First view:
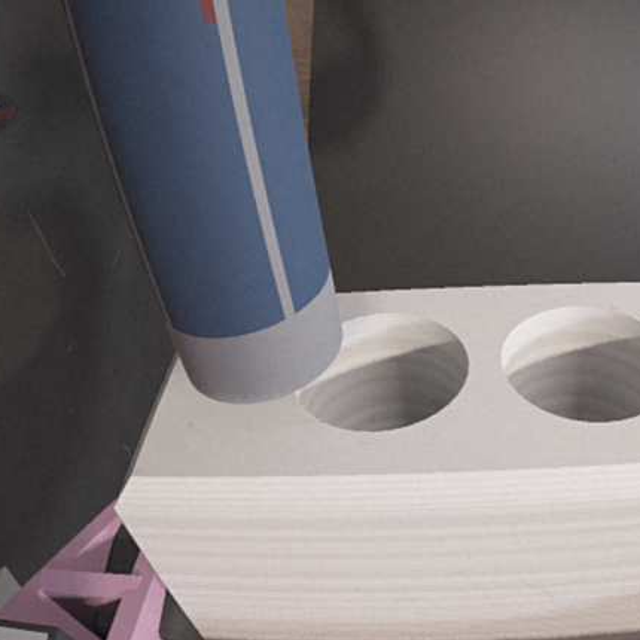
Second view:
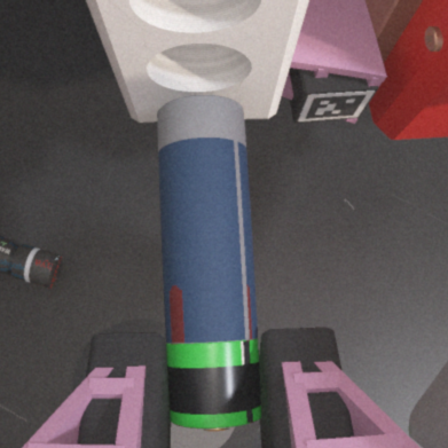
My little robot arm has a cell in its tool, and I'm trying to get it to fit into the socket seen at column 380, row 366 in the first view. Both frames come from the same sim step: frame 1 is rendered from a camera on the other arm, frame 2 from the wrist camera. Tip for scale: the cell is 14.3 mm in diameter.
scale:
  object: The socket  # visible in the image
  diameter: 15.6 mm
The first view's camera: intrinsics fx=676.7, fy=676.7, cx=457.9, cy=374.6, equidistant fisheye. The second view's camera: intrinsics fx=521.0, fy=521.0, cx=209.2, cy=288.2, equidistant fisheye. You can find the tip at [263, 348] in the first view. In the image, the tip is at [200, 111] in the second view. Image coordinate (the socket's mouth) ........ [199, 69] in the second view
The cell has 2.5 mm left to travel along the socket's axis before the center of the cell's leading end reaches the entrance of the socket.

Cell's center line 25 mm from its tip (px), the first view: [189, 73]
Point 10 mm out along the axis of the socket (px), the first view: [366, 271]
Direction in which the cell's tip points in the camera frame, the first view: [0.05, 0.73, 0.69]
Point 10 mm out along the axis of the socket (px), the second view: [200, 130]
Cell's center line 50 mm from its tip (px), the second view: [216, 420]
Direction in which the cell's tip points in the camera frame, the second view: [-0.05, -1.00, 0.06]
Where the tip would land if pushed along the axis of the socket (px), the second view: [200, 97]
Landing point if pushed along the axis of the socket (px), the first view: [270, 370]

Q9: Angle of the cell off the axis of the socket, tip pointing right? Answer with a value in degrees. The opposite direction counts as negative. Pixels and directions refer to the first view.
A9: 1

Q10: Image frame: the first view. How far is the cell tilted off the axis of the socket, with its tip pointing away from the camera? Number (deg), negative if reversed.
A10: 1
